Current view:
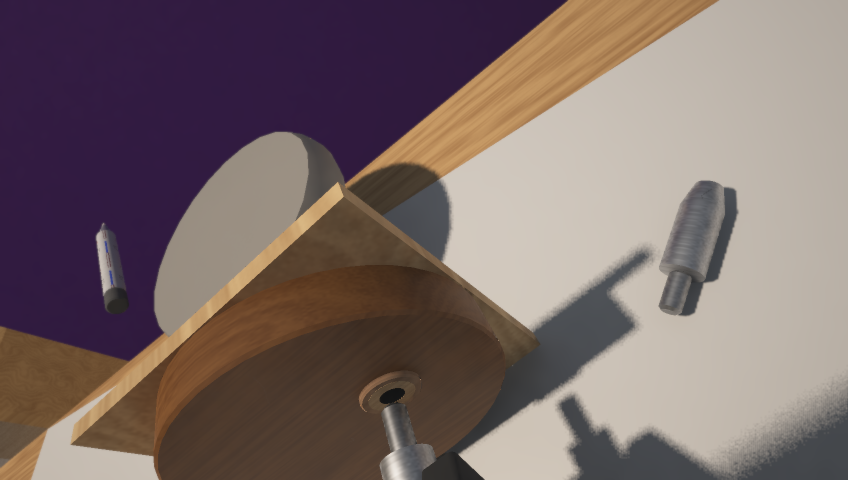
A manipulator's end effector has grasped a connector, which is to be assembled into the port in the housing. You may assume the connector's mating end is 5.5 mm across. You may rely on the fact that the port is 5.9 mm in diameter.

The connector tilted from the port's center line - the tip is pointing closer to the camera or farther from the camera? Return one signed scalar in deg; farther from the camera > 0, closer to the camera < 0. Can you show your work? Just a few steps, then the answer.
Tip at (392, 407)
10 mm back along its center line: (405, 452)
If it were straight, that would be at (407, 451)
The difference has a component of 0.8 px farther from the camera
At about 2.08 px/mm, that's 0.8 / 2.08 = 0.4 mm
Its rear end leans asin(0.4 / 10) = 2° that way, so its tip points closer to the camera
=> -2
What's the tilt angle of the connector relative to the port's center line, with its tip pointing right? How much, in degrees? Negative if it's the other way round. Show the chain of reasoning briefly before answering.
Tip at (392, 407)
10 mm back along its center line: (405, 452)
If it were straight, that would be at (407, 451)
The difference has a component of 2.5 px left
At about 5.11 px/mm, that's 2.5 / 5.11 = 0.5 mm
Its rear end leans asin(0.5 / 10) = 3° that way, so its tip points right
=> 3
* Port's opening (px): (392, 395)
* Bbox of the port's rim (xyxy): [379, 387, 404, 403]
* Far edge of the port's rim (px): (394, 402)
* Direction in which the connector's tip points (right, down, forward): [-0.30, -0.68, 0.67]
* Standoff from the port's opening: 2.8 mm
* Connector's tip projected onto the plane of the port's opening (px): (389, 395)
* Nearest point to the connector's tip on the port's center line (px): (396, 407)
